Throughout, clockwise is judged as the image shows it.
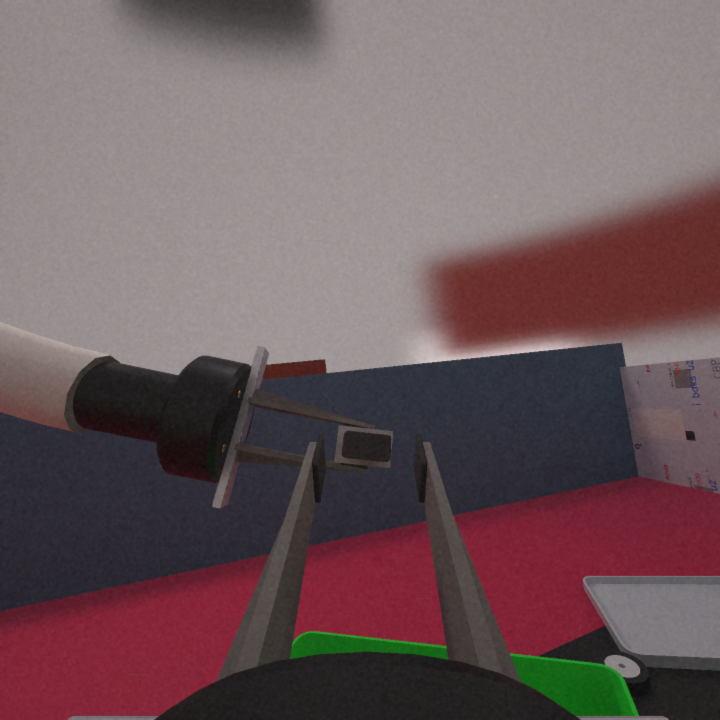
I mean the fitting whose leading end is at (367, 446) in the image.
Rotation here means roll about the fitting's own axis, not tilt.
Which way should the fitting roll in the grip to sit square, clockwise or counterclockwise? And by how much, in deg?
Clockwise, 5°
